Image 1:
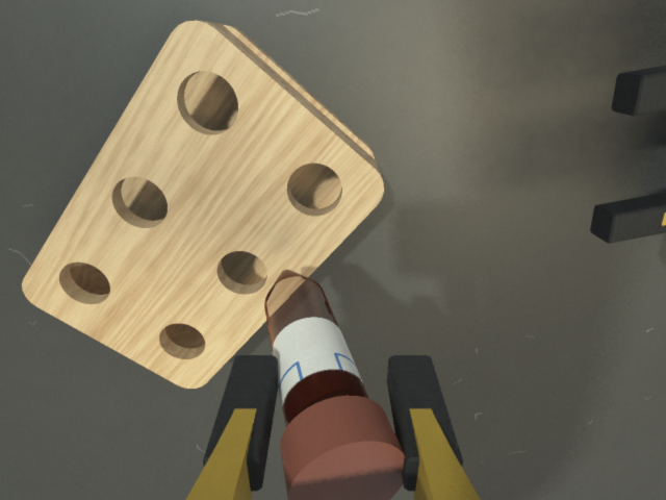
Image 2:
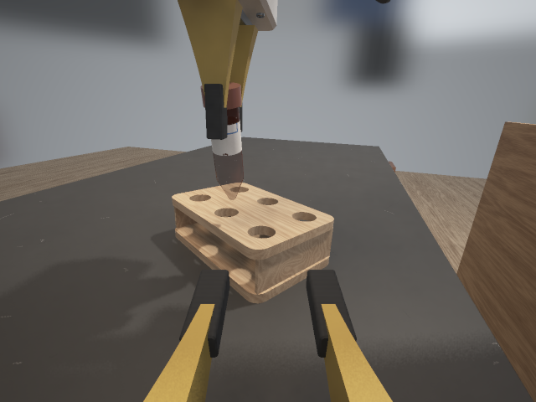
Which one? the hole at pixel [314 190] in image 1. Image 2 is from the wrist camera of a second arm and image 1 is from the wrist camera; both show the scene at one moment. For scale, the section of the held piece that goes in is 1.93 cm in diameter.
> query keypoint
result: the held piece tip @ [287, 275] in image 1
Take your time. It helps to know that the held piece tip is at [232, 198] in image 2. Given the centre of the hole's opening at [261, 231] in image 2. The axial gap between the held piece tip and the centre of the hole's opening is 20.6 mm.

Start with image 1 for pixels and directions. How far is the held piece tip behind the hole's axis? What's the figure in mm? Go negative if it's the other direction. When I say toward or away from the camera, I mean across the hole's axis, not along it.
25

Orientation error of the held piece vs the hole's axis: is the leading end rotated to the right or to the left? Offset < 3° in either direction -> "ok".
Left

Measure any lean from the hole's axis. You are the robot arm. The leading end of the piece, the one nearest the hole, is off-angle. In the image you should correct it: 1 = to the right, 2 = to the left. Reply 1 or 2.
1

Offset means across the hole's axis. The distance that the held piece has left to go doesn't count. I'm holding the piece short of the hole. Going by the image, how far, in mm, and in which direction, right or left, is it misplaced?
5 mm, left

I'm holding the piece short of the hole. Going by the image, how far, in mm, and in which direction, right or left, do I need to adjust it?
5 mm, right
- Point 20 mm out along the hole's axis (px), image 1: [312, 210]
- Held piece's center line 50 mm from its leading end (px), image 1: [317, 377]
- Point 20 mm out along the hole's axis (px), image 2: [262, 206]
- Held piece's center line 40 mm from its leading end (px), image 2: [227, 147]
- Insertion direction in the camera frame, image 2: [-0.03, 0.94, 0.34]
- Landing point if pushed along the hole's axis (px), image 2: [232, 223]
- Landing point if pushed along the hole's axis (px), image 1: [292, 248]
